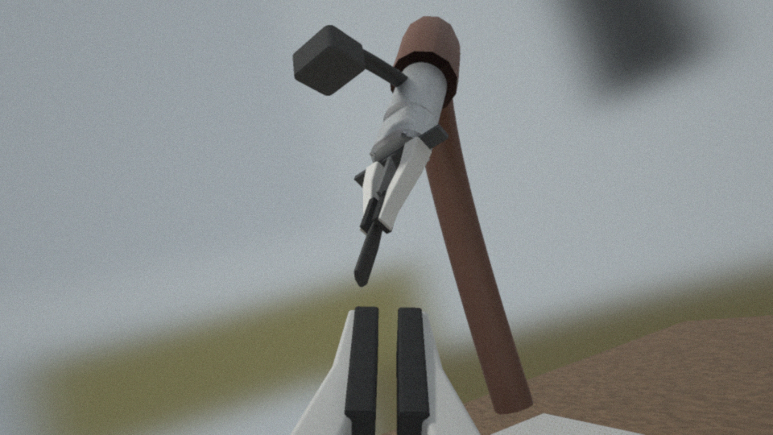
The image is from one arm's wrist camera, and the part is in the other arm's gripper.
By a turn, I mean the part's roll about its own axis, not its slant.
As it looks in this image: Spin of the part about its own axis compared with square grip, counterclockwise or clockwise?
Clockwise
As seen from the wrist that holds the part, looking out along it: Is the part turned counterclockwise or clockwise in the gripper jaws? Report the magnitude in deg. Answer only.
22.1° counterclockwise
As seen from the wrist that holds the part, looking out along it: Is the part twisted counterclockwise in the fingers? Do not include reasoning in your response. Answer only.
Yes
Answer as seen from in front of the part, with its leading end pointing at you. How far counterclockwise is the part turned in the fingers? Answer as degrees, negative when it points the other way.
-22.1
